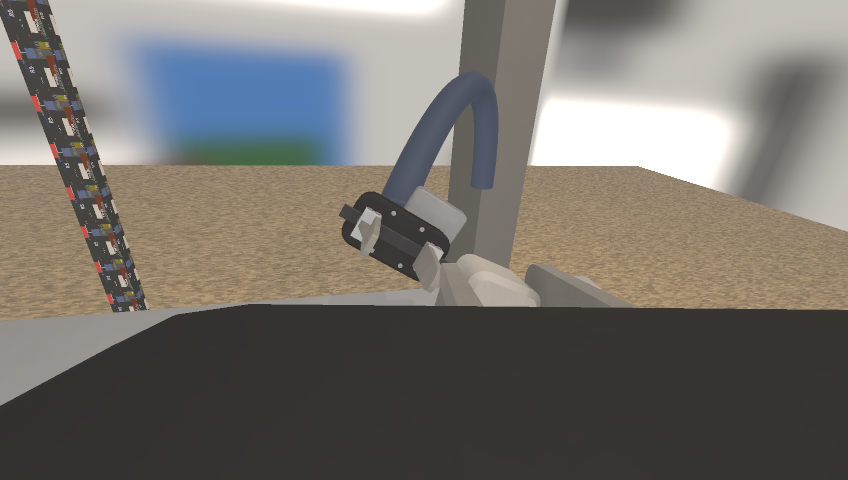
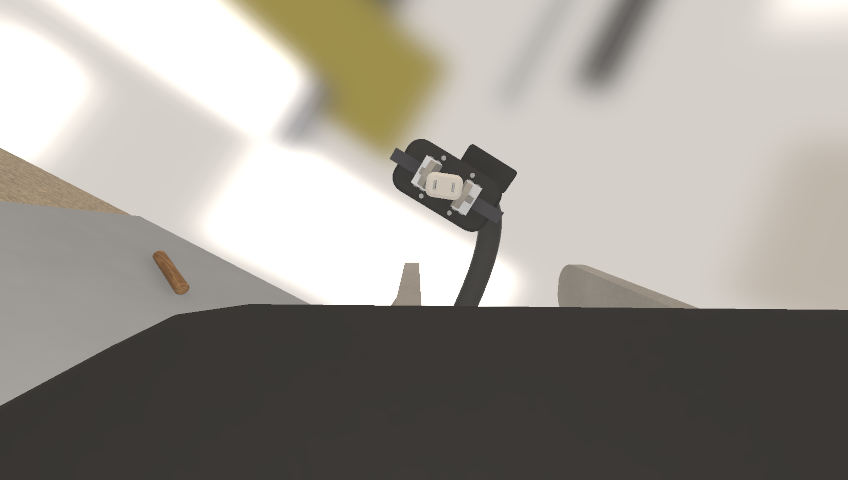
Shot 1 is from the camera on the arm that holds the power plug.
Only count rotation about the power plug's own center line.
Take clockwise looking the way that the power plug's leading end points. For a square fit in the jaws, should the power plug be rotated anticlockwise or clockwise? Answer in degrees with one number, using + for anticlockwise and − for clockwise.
22.4
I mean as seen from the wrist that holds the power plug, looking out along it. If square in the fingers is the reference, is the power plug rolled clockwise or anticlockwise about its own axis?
Clockwise
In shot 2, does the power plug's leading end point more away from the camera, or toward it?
Toward
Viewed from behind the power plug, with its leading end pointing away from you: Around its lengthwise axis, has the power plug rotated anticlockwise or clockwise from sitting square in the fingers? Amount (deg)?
Clockwise, 22.4°
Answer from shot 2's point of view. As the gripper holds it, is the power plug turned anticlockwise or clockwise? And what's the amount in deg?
Anticlockwise, 22.4°
